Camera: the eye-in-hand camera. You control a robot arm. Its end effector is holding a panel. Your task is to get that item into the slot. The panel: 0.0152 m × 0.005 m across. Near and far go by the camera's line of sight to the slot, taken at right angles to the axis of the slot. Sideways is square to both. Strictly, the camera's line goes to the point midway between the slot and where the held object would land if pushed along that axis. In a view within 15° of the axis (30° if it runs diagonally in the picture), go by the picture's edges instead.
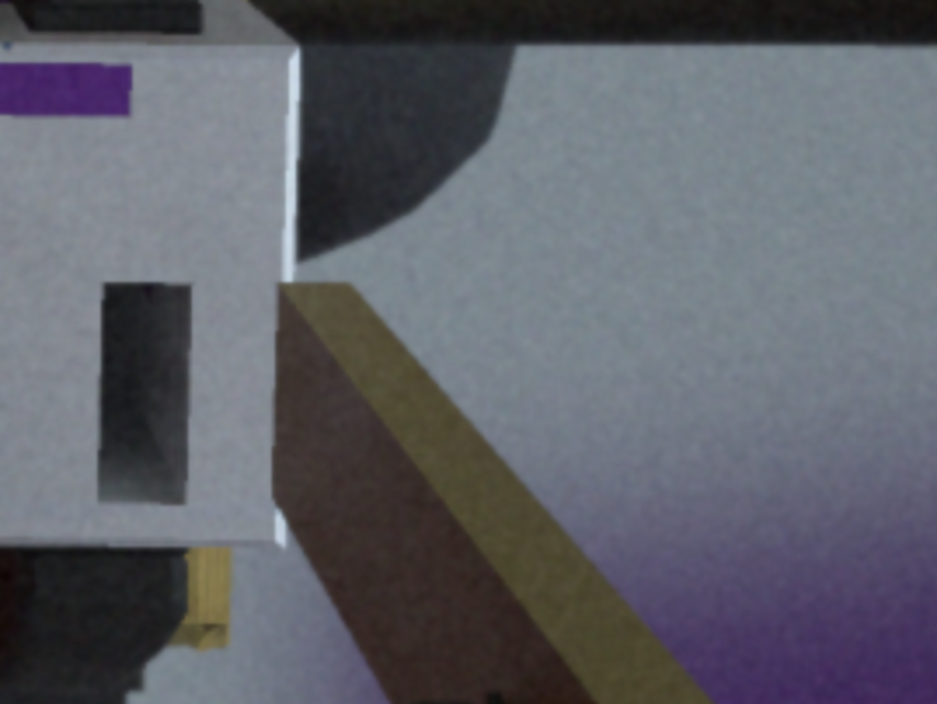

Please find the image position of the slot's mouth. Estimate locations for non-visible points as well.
[144, 394]

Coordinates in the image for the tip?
[310, 389]

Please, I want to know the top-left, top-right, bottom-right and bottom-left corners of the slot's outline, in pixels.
[102, 282], [192, 283], [186, 504], [97, 503]

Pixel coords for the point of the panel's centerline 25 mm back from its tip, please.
[390, 504]

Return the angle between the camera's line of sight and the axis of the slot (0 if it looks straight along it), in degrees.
18

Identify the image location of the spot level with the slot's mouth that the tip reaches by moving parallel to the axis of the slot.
[275, 339]
